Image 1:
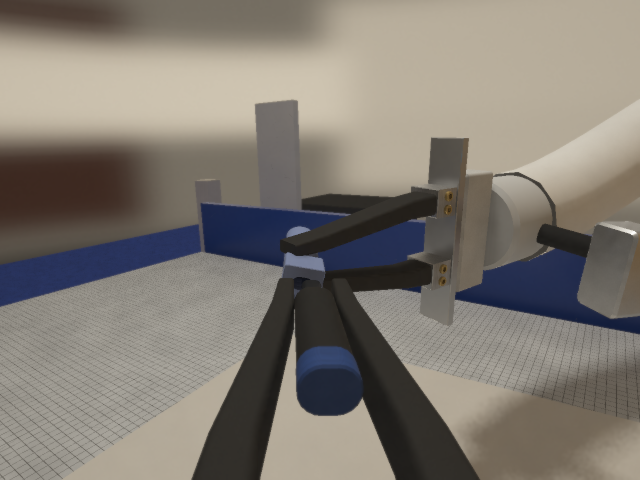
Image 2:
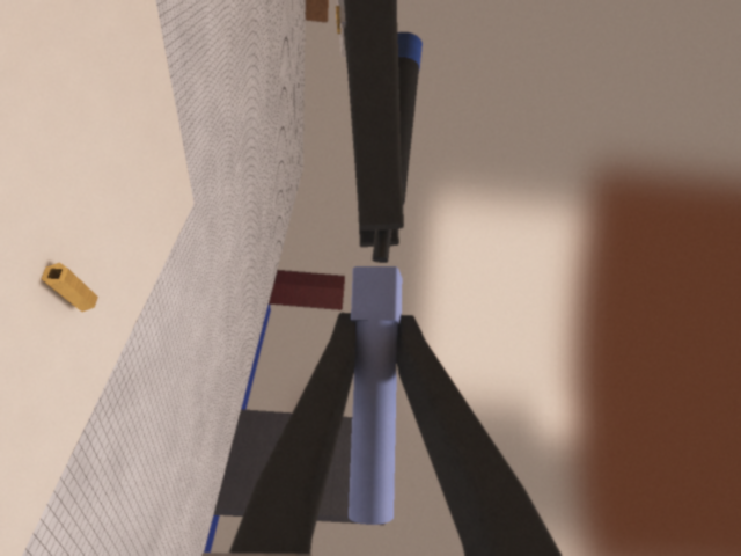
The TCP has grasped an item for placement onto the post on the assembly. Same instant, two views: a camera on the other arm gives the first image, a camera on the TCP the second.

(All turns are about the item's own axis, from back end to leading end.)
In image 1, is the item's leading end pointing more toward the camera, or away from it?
Toward

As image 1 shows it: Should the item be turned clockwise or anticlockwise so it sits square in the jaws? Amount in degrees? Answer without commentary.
12° anticlockwise

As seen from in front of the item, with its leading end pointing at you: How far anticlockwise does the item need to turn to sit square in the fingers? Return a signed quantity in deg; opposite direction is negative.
12
